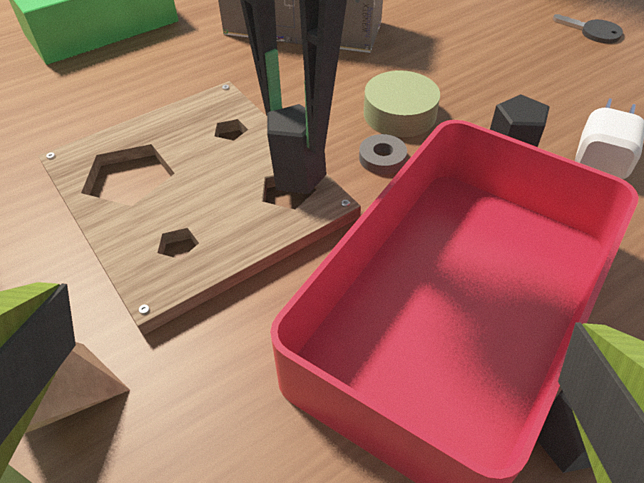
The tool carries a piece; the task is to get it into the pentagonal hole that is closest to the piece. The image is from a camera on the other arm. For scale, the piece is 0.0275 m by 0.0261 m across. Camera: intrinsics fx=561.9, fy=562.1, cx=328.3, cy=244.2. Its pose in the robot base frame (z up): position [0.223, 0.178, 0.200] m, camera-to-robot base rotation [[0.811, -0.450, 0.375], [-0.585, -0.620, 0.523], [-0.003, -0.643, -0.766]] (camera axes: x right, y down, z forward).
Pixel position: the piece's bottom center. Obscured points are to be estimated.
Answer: [298, 178]

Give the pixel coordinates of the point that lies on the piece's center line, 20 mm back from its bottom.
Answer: [294, 147]

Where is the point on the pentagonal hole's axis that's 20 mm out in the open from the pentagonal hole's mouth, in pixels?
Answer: [284, 159]

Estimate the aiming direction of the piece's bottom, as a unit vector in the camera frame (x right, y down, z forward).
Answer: [0.06, 0.69, 0.72]

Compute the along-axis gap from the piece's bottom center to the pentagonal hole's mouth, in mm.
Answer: 2

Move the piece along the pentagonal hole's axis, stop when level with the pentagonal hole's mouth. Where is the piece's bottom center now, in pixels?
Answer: [299, 182]

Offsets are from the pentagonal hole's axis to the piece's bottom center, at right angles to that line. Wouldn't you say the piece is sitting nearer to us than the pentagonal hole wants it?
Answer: No

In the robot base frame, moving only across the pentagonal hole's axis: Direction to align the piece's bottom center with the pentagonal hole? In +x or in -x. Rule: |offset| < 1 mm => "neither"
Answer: -x

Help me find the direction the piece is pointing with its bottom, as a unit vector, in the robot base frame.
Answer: [0.00, -0.09, -1.00]

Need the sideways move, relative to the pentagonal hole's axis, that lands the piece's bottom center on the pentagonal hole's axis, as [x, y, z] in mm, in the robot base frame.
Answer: [-7.6, -0.7, 0.0]

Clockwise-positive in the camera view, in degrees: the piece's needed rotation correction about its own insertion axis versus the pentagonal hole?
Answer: 4.7°

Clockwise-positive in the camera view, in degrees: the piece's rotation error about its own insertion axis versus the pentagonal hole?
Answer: -4.7°

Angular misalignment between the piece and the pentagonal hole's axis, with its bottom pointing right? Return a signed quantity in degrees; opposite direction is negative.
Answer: 2.7

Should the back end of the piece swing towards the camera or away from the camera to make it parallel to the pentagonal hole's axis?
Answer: Towards

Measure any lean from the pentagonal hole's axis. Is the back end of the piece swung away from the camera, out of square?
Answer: Yes

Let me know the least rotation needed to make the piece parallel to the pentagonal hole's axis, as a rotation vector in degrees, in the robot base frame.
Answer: [5, 0, 0]
